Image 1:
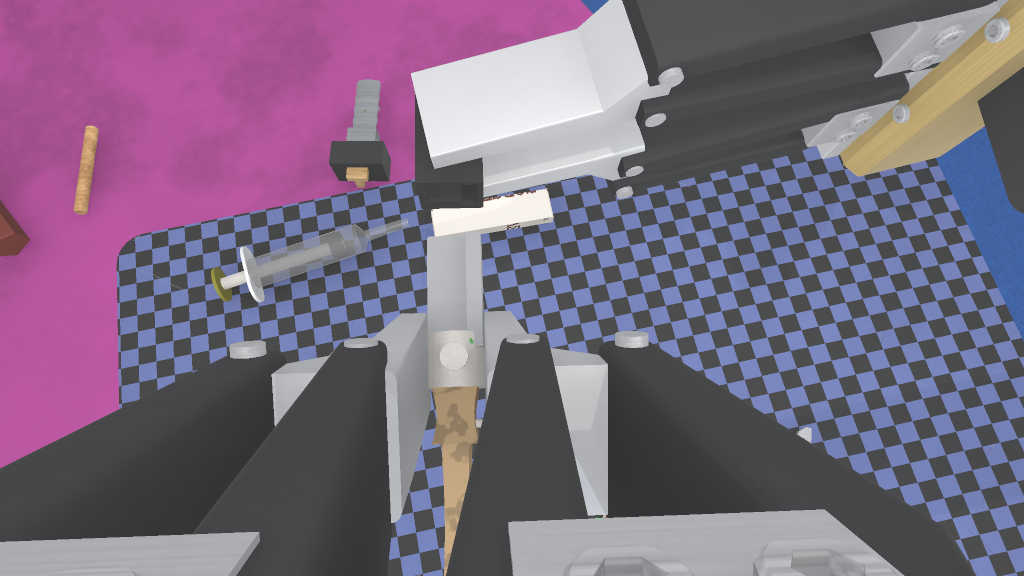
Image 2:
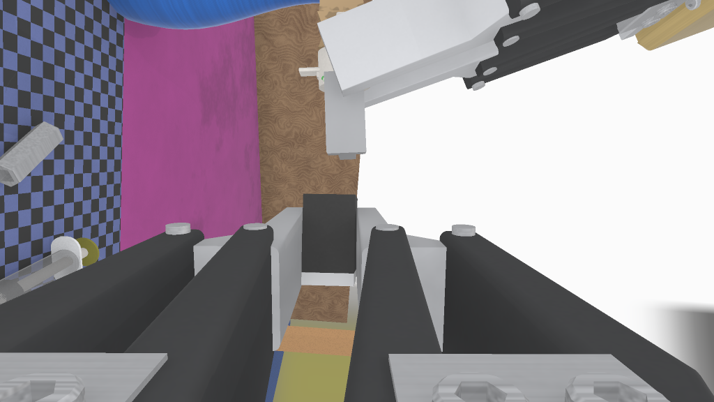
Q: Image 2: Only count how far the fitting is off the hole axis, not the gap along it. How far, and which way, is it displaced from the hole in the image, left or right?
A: 4.4 mm right
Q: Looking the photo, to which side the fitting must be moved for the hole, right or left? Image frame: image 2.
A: Left
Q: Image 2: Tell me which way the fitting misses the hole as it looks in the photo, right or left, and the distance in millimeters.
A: Right, 4.4 millimeters
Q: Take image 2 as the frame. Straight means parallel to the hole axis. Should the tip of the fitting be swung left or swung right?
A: It should be swung left.
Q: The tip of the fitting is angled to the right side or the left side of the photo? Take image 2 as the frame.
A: It is angled to the right side.
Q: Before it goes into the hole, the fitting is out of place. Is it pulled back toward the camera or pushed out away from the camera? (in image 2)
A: Pulled back
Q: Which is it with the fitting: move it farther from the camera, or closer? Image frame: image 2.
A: Move it farther from the camera, 1.2 mm.
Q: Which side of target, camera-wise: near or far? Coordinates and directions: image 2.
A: Near.
